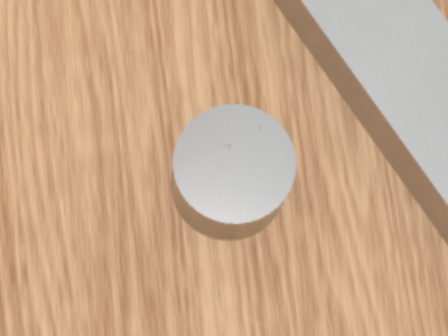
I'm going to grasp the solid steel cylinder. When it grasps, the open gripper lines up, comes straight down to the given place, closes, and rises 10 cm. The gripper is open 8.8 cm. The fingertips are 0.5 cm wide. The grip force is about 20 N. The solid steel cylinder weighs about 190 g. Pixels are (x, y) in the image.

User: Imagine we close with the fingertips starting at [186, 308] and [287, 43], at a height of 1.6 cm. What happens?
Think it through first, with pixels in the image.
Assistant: Way in: clear.
The fingers overlap it by 0.8 cm from their tips.
Width at the pads: 3.5 cm
Once gripped, the pads press on it head-on.
Weight: about 190 g
Center of mass: [231, 174], 0.2 cm horizontally from the middle of where it's gripped
The pads can hold that.
Answer: It's held firmly, and lifts cleanly.
